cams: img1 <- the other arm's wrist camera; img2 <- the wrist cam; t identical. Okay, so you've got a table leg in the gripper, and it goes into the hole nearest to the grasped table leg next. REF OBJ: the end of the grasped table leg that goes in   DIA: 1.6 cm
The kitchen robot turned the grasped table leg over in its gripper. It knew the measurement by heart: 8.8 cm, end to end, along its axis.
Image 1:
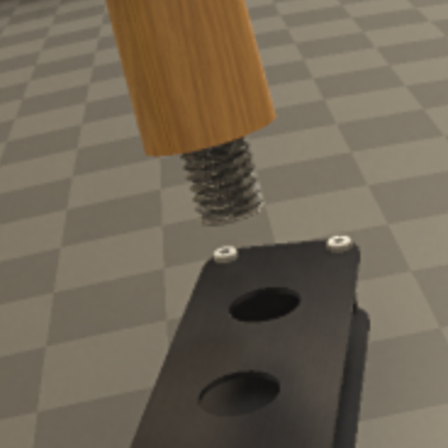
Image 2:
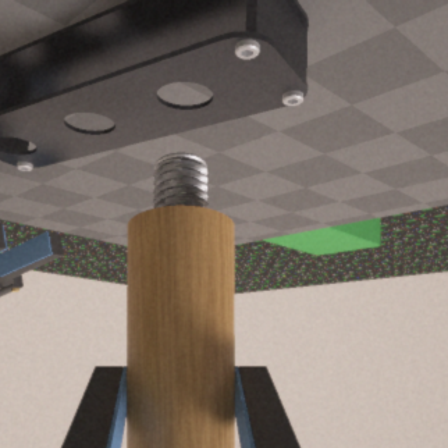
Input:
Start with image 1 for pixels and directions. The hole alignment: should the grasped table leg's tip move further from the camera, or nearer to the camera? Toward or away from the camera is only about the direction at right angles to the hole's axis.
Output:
Nearer
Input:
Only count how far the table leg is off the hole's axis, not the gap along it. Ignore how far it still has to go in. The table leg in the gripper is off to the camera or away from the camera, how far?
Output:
Away from the camera, 2.8 mm.
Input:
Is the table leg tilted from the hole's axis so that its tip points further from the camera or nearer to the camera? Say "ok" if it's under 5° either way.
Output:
Nearer
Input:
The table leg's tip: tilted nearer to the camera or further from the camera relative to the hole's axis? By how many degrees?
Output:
Nearer, 7°
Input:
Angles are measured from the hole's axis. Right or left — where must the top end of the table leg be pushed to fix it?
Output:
It must be pushed to the right.
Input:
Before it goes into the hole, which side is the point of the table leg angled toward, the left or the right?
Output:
It's angled toward the right.
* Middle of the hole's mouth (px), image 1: (264, 304)
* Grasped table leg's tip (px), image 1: (232, 214)
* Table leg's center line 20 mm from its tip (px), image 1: (209, 131)
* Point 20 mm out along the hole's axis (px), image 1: (250, 227)
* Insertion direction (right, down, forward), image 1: [0.10, 0.82, 0.57]
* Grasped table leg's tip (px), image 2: (180, 165)
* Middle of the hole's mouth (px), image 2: (184, 96)
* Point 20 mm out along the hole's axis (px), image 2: (183, 161)
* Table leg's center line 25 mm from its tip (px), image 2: (180, 246)
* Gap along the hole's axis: 22.8 mm
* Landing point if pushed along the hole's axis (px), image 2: (183, 89)
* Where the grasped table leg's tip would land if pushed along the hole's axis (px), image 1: (249, 301)
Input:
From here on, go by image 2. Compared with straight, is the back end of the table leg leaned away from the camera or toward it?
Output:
Toward the camera
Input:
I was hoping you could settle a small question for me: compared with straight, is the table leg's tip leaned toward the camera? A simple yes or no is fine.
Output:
No
